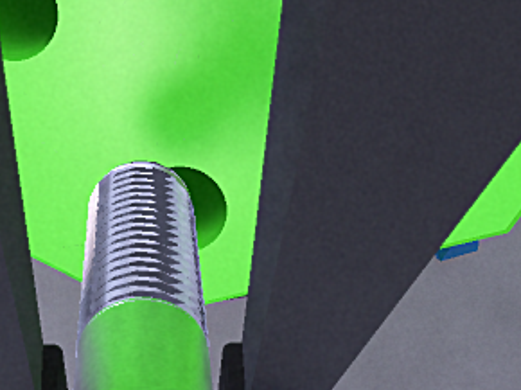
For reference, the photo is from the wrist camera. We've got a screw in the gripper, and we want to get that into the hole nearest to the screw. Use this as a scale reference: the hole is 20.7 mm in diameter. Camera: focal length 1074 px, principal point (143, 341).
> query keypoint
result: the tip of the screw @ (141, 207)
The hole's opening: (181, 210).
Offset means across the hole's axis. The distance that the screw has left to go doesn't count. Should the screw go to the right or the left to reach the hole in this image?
The right

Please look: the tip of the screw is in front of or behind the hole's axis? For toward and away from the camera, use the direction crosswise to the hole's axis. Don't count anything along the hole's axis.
in front

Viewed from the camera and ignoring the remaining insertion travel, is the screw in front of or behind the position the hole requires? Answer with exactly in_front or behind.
in_front

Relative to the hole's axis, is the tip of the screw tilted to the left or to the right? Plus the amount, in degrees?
9 deg left

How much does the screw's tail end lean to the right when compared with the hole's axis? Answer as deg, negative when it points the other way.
9

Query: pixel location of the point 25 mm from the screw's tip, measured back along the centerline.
(141, 266)

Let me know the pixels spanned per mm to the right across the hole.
4.4

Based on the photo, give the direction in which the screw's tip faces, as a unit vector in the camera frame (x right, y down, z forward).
[-0.01, -0.51, 0.86]

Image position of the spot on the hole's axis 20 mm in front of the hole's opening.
(171, 245)

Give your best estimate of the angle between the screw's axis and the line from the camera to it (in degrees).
23

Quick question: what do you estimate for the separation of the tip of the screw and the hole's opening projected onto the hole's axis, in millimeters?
36.3

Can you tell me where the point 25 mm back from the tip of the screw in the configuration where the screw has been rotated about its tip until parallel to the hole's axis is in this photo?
(120, 261)

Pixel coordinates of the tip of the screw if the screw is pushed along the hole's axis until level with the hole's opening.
(164, 148)
